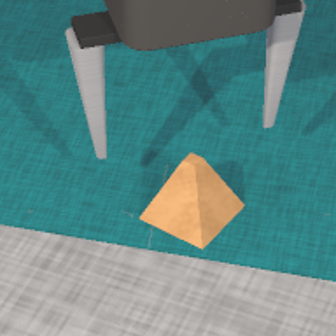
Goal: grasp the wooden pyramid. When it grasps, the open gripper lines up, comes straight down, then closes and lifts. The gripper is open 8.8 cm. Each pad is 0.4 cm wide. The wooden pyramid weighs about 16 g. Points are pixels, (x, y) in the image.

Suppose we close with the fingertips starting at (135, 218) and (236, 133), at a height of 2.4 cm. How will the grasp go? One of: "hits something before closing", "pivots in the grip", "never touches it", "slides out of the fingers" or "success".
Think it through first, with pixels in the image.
Way in: clear.
The fingers overlap it by 1.4 cm from their tips.
Width at the pads: 1.9 cm
Once gripped, the pads press on it about 25° from head-on.
Weight: about 16 g
Center of mass: (192, 196), 0.4 cm horizontally from the middle of where it's gripped
The pads can hold that.
Answer: success
